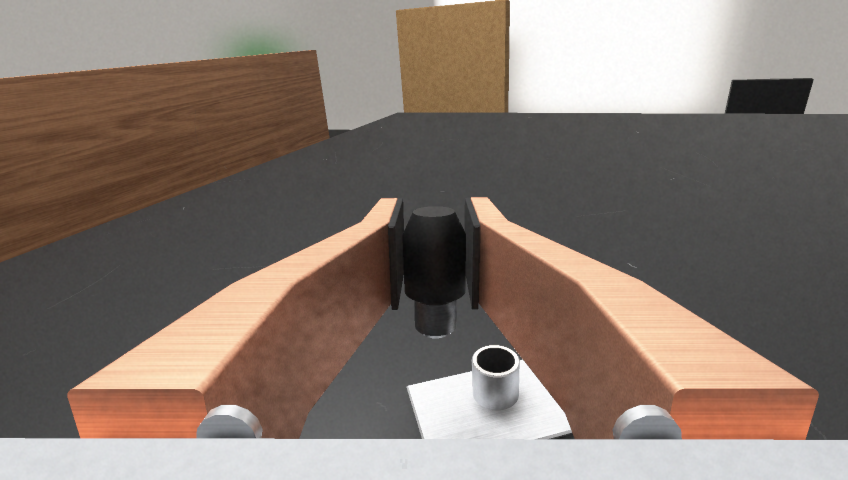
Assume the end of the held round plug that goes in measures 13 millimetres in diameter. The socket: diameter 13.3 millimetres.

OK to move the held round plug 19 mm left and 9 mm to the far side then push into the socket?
Not yet. That move goes the wrong way. Swing the held round plug's back end 7° to the near side, pivoting on its lower end. Shift the held round plug 19 mm right and 9 mm to the far side. Then push it straight in.
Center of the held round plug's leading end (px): (435, 330)
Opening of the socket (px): (495, 359)
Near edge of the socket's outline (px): (497, 373)
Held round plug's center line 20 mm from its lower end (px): (434, 271)
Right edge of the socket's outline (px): (515, 359)
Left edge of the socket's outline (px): (476, 359)
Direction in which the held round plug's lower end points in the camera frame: [0.02, 0.95, 0.31]
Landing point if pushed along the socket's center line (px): (438, 377)
